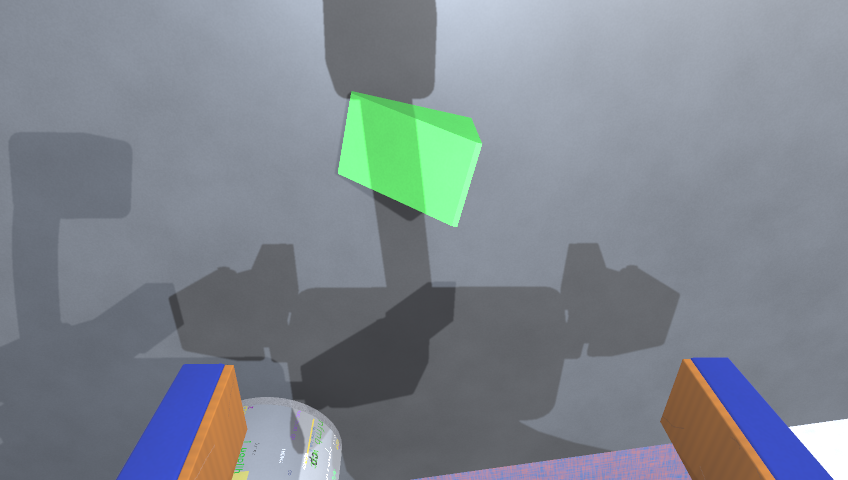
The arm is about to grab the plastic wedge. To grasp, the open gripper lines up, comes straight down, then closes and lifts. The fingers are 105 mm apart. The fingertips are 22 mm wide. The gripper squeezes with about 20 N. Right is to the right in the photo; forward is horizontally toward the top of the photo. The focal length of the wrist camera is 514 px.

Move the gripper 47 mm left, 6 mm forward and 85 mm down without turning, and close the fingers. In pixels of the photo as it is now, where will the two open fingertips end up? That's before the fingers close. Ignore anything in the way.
(172, 215) and (452, 215)

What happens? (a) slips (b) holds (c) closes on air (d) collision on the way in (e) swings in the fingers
d

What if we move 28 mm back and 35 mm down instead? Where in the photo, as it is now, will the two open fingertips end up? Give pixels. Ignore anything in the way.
(285, 375) and (602, 371)

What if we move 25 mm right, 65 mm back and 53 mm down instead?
(369, 411) and (631, 407)
